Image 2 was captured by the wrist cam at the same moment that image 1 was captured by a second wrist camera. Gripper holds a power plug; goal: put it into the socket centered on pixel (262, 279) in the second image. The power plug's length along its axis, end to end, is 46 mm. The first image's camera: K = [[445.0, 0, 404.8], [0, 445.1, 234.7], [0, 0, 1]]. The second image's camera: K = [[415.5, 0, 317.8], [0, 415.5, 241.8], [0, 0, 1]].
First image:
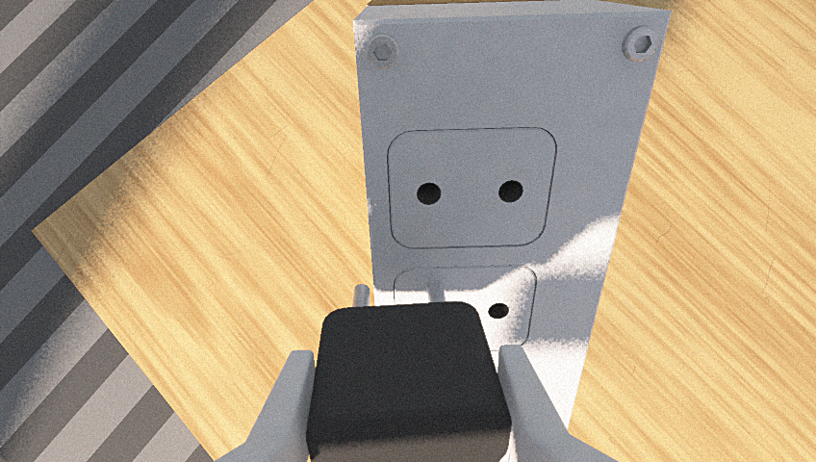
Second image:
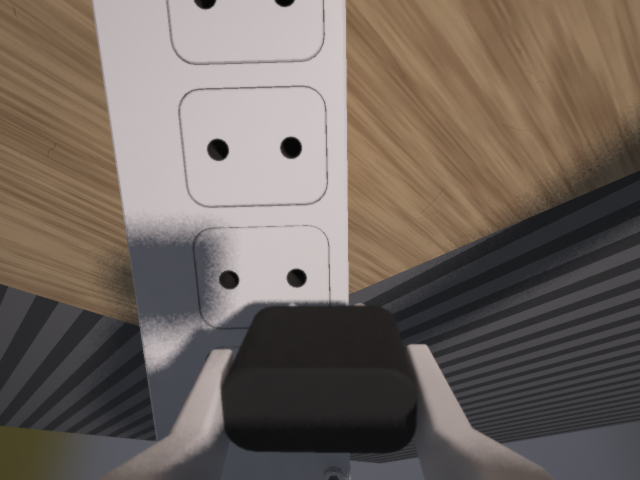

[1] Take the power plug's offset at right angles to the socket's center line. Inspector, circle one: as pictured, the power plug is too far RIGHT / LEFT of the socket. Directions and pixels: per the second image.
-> Right
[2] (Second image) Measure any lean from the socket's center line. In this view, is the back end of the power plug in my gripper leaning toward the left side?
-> Yes
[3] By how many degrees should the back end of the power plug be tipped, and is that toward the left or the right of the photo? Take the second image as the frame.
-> 3°, toward the right.
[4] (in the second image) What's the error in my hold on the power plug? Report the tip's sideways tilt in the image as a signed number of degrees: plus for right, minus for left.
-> 3°
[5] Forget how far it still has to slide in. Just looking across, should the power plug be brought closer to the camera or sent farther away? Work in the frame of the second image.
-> closer
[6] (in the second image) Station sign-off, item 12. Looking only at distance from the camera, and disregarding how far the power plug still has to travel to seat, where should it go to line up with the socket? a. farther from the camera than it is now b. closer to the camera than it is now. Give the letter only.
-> b
